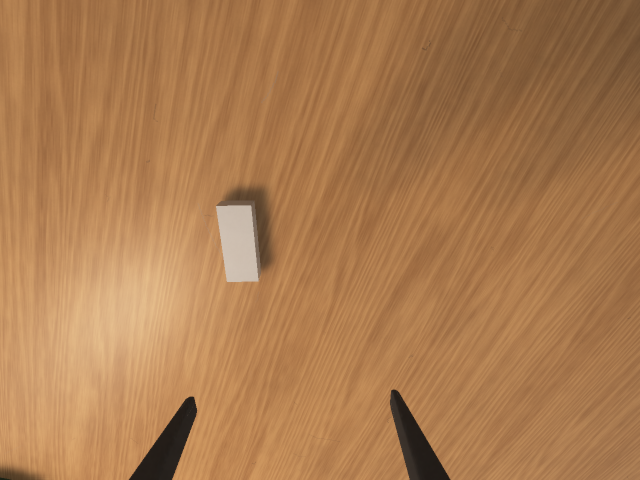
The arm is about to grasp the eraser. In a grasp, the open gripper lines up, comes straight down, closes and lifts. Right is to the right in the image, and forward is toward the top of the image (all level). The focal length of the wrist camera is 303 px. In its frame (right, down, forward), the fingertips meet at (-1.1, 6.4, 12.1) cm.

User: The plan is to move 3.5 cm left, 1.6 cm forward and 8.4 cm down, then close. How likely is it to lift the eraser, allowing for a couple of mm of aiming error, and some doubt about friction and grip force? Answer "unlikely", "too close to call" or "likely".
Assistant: likely

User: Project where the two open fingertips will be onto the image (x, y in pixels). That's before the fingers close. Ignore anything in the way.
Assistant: (182, 268) and (306, 265)

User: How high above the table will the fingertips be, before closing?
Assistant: 0.7 cm
